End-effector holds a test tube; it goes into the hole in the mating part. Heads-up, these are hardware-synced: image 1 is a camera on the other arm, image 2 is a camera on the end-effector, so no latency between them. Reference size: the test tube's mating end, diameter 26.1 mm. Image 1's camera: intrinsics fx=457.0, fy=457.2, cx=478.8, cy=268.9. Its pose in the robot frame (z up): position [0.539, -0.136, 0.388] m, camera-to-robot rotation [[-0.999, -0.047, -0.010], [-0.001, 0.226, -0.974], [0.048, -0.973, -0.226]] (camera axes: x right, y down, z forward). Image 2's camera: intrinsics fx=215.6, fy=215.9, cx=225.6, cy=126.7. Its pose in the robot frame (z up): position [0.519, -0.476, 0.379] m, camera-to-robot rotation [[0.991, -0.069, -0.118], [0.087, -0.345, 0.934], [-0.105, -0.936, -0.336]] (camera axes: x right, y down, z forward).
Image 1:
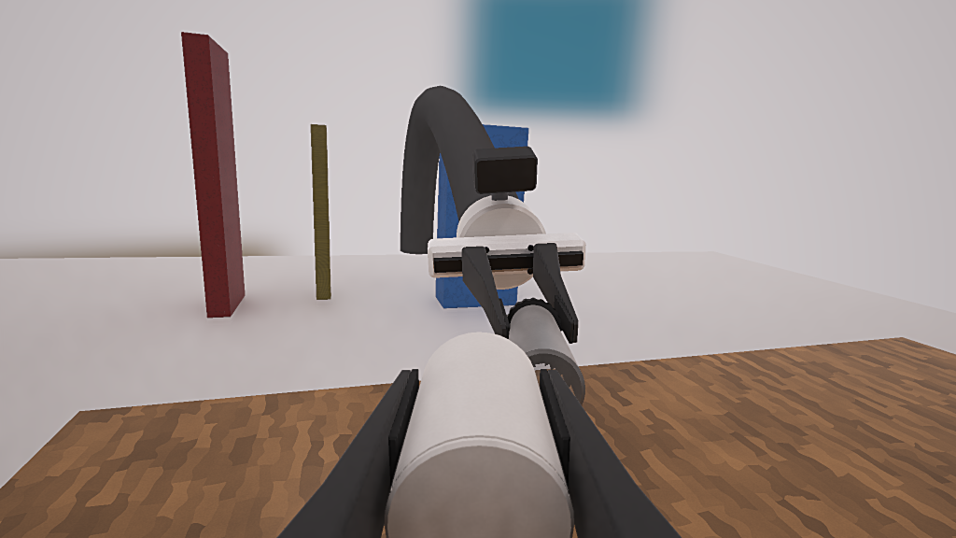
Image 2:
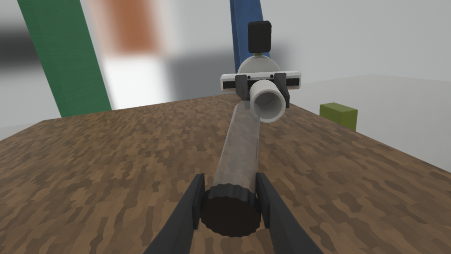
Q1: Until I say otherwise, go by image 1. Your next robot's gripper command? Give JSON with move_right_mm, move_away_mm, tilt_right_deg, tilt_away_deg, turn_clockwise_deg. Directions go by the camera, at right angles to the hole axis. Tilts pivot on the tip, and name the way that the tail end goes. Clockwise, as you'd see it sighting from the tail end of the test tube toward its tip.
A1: {"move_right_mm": -19.9, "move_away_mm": -6.8, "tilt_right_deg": -3, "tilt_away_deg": -10, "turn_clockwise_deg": 0}
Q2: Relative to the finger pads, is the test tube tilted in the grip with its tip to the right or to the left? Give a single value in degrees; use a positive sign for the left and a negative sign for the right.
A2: 9
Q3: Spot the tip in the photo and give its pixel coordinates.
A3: (544, 389)
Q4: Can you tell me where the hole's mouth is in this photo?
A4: (479, 386)
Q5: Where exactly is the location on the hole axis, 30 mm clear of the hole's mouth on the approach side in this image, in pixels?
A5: (479, 349)
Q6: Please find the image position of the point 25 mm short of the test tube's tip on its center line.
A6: (540, 369)
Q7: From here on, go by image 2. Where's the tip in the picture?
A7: (247, 112)
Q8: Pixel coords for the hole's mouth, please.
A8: (267, 106)
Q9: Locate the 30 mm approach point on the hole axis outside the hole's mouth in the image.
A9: (271, 116)
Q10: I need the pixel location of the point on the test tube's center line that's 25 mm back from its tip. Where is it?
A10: (244, 124)
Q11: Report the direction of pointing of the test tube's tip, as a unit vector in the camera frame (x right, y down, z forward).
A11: [0.16, -0.51, 0.85]
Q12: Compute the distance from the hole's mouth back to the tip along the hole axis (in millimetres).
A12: 4.9 mm
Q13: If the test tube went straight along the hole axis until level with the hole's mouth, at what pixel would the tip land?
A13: (247, 110)
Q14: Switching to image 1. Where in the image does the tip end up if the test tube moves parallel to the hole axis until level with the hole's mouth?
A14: (546, 397)
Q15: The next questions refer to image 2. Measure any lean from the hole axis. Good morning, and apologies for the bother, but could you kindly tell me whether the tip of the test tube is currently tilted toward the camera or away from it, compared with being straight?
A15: Toward
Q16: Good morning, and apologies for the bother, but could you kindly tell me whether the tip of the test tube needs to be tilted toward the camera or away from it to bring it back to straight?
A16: Away
